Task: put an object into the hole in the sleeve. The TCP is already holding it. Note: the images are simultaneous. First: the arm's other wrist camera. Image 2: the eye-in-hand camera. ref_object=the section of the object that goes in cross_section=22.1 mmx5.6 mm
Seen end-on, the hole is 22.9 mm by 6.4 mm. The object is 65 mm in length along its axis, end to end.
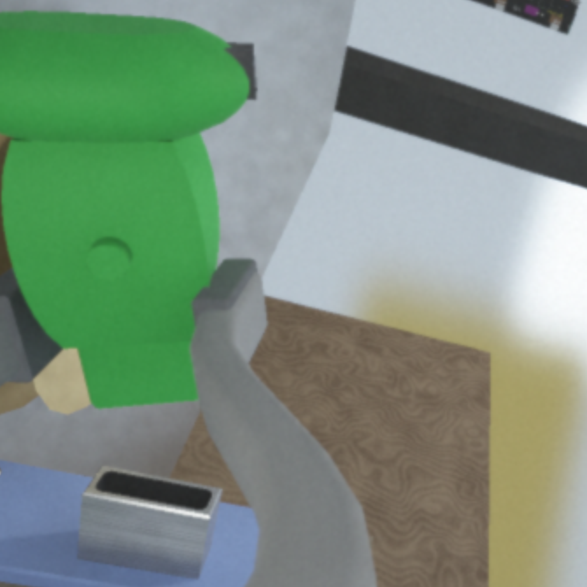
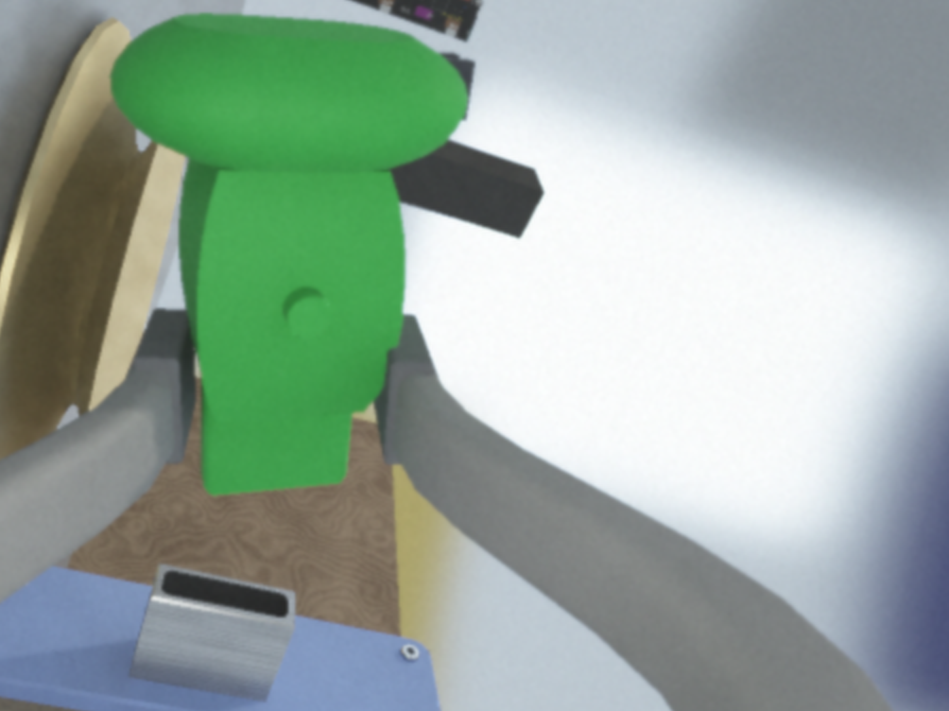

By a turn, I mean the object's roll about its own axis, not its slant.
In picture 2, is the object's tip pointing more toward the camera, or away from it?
away
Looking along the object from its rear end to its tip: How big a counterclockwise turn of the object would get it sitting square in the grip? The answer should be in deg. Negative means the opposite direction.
-12
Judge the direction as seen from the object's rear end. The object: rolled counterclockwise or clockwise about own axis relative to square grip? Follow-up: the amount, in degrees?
counterclockwise, 12 degrees
